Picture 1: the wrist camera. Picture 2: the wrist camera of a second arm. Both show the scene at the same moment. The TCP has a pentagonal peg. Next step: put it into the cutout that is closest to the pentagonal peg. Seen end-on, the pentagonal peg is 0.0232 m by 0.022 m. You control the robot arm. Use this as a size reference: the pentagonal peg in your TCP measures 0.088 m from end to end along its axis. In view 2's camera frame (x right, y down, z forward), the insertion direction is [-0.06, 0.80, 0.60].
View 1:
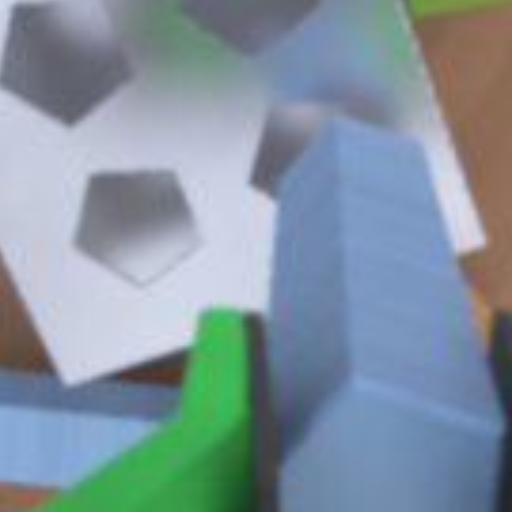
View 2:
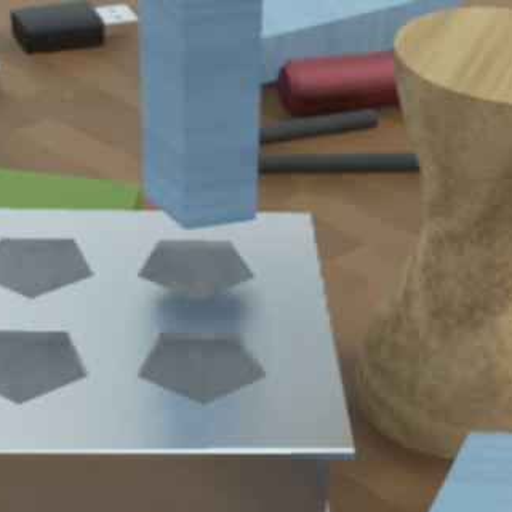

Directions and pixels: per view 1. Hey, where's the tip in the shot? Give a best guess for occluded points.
x=356, y=182
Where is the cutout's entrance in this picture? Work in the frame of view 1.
x=315, y=160
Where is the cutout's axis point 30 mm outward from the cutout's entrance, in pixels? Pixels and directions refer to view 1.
x=324, y=225
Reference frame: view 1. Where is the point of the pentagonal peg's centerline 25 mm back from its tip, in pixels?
x=361, y=240
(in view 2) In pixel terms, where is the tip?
x=206, y=201
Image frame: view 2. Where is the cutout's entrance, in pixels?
x=195, y=266
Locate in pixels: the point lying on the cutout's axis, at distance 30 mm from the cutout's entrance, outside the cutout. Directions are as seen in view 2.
x=199, y=129
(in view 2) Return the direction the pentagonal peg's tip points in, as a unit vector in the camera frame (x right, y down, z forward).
[-0.04, 0.78, 0.63]
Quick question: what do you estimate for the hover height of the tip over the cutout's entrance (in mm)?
11.6
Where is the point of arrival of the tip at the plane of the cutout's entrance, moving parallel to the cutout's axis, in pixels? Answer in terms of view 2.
x=204, y=251
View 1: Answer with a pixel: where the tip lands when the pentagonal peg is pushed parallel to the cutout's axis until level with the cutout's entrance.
x=350, y=159
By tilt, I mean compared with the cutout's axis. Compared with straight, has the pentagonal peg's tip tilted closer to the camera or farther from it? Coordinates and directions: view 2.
Farther from the camera.
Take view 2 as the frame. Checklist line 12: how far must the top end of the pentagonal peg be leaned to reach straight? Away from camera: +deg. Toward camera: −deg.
2°
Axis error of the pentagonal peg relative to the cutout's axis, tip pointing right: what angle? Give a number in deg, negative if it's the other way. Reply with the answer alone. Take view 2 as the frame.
+1
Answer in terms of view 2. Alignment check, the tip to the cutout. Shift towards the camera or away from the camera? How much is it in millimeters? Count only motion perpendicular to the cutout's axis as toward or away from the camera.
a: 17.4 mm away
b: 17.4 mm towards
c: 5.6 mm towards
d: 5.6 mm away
c
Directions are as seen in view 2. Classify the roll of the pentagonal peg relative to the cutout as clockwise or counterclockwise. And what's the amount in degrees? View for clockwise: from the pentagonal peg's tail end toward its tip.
23° clockwise
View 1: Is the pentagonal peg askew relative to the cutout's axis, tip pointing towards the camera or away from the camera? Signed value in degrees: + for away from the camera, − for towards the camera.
+1
